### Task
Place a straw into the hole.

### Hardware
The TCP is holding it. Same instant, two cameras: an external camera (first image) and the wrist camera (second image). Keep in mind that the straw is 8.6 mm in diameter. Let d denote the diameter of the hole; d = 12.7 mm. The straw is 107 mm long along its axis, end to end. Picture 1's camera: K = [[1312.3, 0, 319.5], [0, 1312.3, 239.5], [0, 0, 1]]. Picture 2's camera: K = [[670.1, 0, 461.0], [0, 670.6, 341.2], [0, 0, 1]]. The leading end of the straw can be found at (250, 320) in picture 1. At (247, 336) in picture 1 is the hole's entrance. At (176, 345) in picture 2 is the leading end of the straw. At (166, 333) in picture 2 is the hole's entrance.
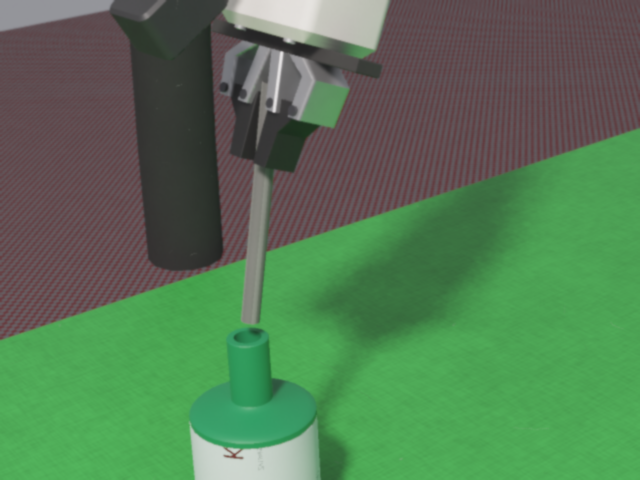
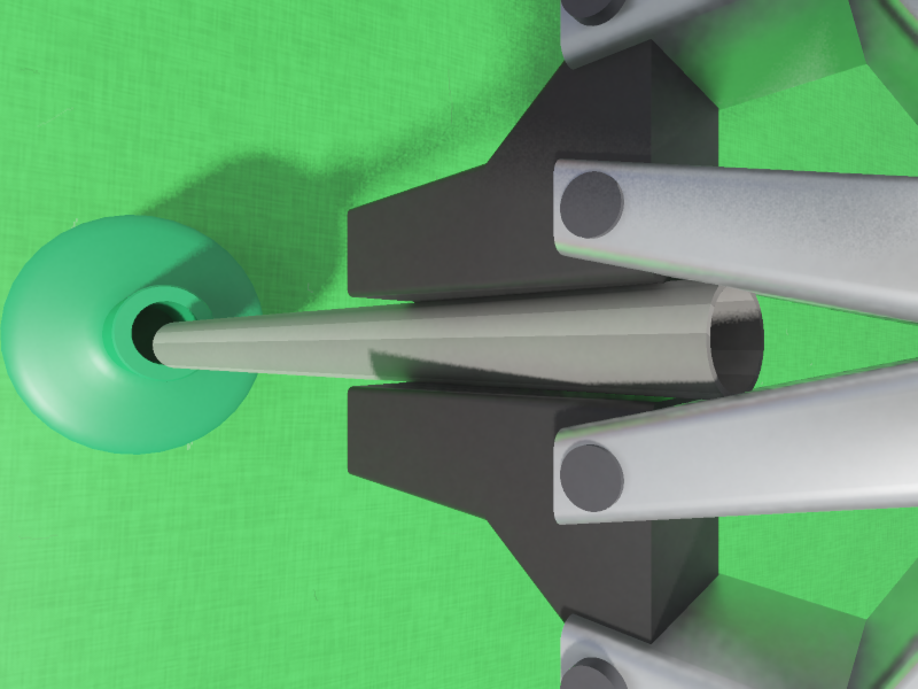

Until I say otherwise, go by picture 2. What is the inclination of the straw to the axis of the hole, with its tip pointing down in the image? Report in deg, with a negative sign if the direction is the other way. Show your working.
Tip at (176, 345)
50 mm back along its center line: (312, 343)
If it were straight, that would be at (239, 346)
The difference has a component of 3.1 px up in the image
At about 7.83 px/mm, that's 3.1 / 7.83 = 0.4 mm
Its tail end leans asin(0.4 / 50) = 0° that way
Final answer: 0

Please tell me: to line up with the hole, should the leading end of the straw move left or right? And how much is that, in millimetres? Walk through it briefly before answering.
Tip at (176, 345), hole at (166, 333)
Gap along the axis ≈ 8.6 mm
Pushed straight in, it lands at (170, 344)
Its miss has a component of 3.4 px right
Scale that way ≈ 5.46 px/mm
Offset = 3.4 / 5.46 = 0.6 mm
Final answer: 0.6 mm left

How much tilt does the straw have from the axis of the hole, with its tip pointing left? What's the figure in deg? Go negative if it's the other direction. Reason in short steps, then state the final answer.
Tip at (176, 345)
50 mm back along its center line: (312, 343)
If it were straight, that would be at (239, 346)
The difference has a component of 74.5 px right
At about 7.8 px/mm, that's 74.5 / 7.8 = 9.6 mm
Its tail end leans asin(9.6 / 50) = 11° that way, so its tip points left
Final answer: 11

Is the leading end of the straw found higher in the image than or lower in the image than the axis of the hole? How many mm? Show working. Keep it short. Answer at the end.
Tip at (176, 345), hole at (166, 333)
Gap along the axis ≈ 8.6 mm
Pushed straight in, it lands at (170, 344)
Its miss has a component of 11.8 px down in the image
Scale that way ≈ 5.05 px/mm
Offset = 11.8 / 5.05 = 2.3 mm
Final answer: 2.3 mm lower
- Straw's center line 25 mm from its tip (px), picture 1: (255, 267)
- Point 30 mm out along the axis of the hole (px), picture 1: (243, 276)
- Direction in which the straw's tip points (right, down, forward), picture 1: [-0.10, 0.96, 0.27]
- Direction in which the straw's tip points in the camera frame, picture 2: [-0.67, 0.01, 0.74]
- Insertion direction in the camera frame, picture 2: [-0.52, 0.00, 0.85]
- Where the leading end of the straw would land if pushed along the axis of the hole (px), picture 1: (251, 338)
